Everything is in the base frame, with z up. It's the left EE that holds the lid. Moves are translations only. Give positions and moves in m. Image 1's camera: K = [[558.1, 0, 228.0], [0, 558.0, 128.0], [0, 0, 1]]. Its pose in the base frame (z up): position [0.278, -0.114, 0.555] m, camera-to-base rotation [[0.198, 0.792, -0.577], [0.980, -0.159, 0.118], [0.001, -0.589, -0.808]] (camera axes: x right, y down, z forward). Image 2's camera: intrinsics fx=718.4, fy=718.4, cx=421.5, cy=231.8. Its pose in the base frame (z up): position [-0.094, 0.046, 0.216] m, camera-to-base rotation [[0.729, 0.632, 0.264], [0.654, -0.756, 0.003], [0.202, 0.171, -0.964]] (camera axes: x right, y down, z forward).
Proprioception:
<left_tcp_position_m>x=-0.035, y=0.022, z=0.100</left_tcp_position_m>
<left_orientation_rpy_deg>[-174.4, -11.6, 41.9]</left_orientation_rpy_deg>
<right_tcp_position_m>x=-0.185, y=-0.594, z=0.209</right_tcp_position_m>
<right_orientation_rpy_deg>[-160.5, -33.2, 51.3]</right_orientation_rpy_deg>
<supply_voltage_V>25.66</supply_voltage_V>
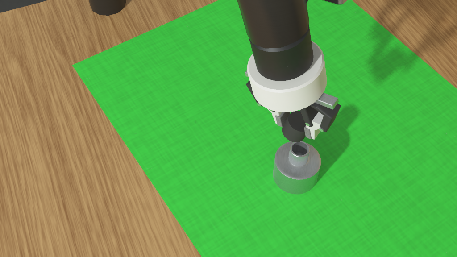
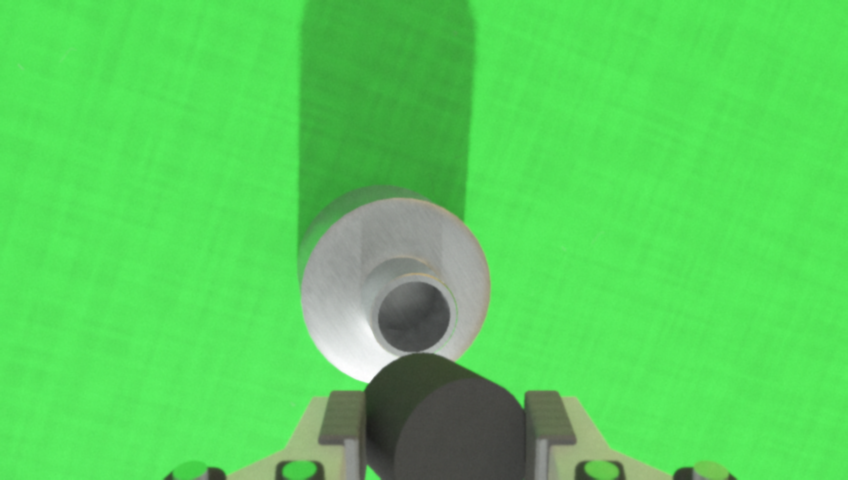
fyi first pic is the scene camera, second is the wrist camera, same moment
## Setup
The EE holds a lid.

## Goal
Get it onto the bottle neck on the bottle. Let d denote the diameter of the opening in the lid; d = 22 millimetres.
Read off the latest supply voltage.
25.66 V
